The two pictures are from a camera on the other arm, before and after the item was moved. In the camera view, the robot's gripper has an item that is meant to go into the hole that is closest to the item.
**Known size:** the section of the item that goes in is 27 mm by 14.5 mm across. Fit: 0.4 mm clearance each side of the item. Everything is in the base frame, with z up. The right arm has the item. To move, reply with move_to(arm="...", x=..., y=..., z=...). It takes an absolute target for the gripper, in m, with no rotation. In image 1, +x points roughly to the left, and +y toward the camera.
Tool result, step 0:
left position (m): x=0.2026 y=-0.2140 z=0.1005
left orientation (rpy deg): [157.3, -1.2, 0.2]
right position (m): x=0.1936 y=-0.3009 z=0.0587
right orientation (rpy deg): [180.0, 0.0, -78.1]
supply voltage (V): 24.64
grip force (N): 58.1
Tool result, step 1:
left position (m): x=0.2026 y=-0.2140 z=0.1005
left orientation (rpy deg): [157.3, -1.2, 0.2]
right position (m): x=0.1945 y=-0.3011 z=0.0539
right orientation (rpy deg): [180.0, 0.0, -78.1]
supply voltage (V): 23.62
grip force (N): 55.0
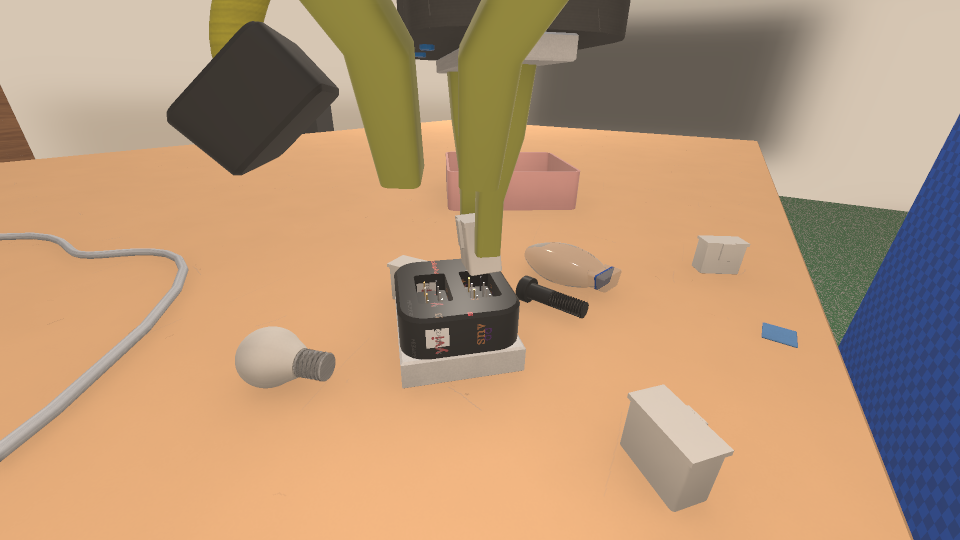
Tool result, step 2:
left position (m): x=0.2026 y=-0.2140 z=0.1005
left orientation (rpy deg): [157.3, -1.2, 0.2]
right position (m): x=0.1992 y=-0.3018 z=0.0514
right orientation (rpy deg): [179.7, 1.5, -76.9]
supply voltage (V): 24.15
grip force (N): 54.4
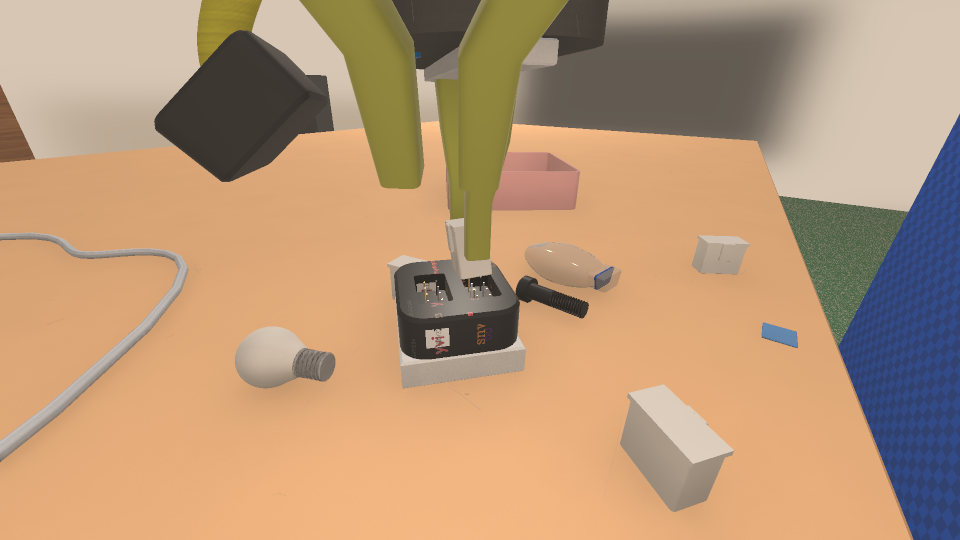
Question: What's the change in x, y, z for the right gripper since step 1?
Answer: x=0.0047 y=-0.0007 z=-0.0025
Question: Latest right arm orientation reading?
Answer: [179.7, 1.5, -76.9]
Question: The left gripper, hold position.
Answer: move_to(arm="left", x=0.2026, y=-0.2140, z=0.1005)
